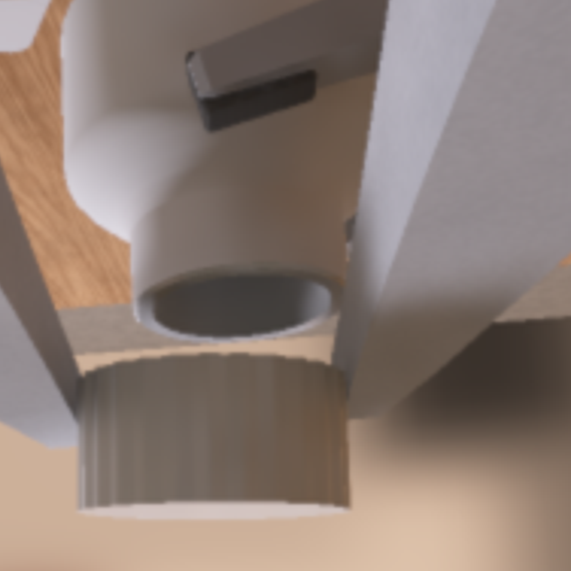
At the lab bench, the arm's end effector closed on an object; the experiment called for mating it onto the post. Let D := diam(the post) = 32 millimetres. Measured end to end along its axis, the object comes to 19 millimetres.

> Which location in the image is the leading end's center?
(210, 380)
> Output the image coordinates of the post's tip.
(241, 308)
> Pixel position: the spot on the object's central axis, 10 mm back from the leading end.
(211, 449)
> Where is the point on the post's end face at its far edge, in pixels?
(242, 341)
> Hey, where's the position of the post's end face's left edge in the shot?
(138, 316)
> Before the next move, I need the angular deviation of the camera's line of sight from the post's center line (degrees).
70
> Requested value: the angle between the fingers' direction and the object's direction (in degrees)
100
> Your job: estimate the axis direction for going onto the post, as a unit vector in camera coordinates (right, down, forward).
[-0.04, -0.96, 0.27]
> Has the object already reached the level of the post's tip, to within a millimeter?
no
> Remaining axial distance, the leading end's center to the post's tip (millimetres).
10.6 mm
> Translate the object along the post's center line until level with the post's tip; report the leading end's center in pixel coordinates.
(206, 311)
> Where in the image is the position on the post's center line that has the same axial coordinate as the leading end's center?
(246, 377)
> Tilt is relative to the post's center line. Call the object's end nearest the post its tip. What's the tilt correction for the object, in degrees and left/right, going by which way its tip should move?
3° left
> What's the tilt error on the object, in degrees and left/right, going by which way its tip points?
3° right
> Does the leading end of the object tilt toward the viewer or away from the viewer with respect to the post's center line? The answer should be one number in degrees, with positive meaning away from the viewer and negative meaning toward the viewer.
-6
